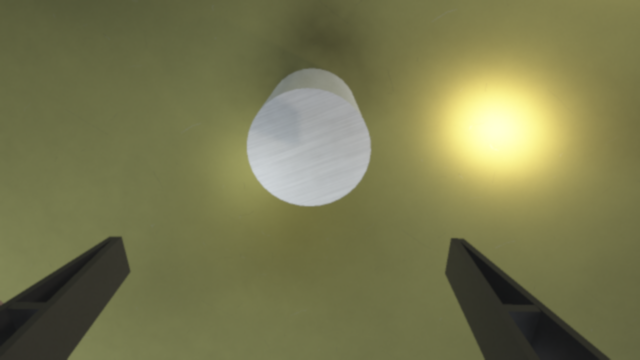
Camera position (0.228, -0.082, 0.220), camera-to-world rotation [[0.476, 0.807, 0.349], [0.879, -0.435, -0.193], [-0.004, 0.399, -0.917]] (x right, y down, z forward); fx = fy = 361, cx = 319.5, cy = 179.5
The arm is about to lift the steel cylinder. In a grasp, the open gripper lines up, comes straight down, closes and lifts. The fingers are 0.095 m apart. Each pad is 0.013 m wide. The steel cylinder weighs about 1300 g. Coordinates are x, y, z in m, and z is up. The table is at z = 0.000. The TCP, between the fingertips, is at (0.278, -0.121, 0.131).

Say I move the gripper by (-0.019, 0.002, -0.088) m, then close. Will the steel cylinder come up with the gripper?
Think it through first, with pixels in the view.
Open fingertips: (190, 121) and (380, 122)
Their height above the table: 0.043 m
Way in: clear.
The fingers overlap it by 0.027 m from their tips.
Width at the pads: 0.054 m
Once gripped, the pads press on it head-on.
Weight: about 1300 g
Center of mass: (311, 129), 0.006 m horizontally from the middle of where it's gripped
The pads can hold that.
Answer: Yes
